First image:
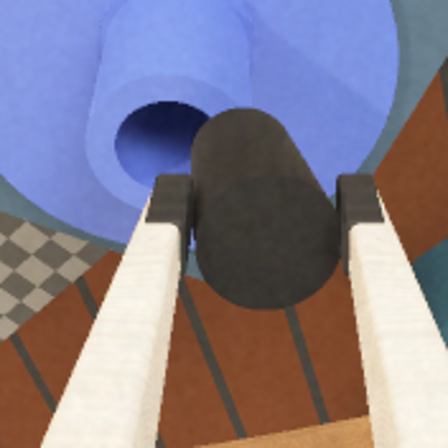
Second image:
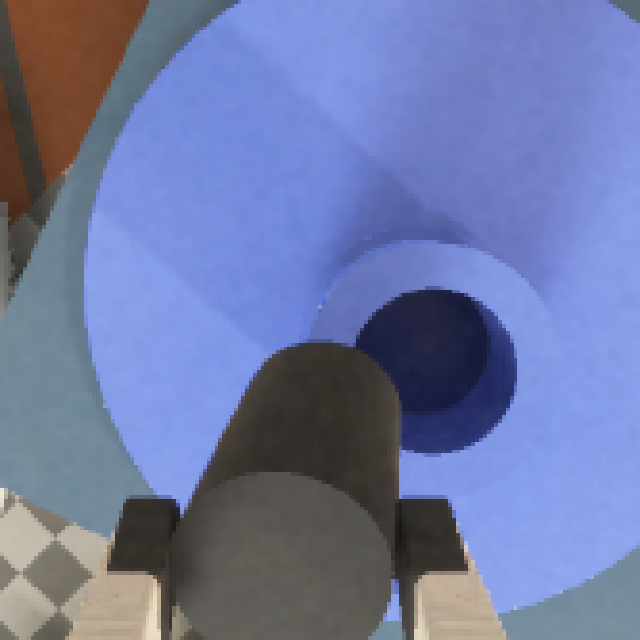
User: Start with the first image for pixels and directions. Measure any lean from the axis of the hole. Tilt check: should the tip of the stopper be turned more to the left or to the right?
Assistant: right

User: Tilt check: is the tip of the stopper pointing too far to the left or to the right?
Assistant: left

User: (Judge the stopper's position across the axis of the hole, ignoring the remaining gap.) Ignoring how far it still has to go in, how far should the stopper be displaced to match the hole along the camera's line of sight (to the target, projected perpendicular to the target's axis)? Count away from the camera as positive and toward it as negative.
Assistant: +4.8 mm

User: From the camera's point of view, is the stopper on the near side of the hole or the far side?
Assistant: The near side.

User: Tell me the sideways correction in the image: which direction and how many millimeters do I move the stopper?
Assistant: Left, 13.7 mm

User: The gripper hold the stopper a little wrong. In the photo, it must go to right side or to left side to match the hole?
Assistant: Left side

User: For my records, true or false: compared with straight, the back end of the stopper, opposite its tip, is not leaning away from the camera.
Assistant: True

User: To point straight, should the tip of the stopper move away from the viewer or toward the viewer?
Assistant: toward

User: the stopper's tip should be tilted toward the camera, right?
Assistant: yes
